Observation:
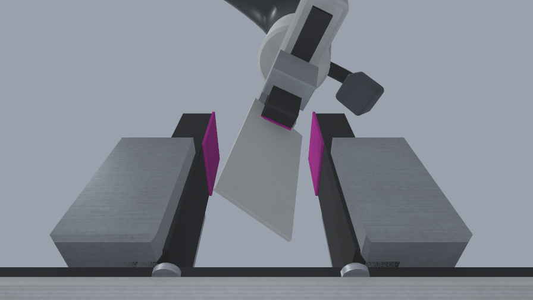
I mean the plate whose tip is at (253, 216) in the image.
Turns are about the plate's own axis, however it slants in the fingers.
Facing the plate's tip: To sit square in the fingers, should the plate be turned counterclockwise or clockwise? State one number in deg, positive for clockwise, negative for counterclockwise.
-16

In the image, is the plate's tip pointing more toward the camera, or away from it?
Toward
